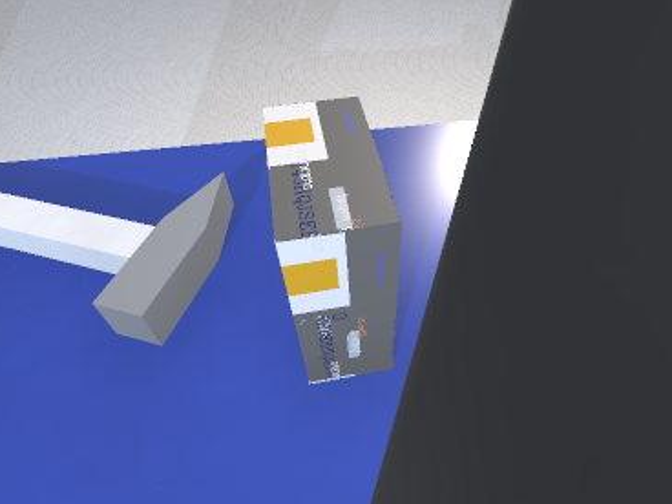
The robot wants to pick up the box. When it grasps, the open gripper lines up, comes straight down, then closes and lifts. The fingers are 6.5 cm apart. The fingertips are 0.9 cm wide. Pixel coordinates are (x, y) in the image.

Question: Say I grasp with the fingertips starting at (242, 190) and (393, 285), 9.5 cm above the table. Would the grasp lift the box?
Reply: No.
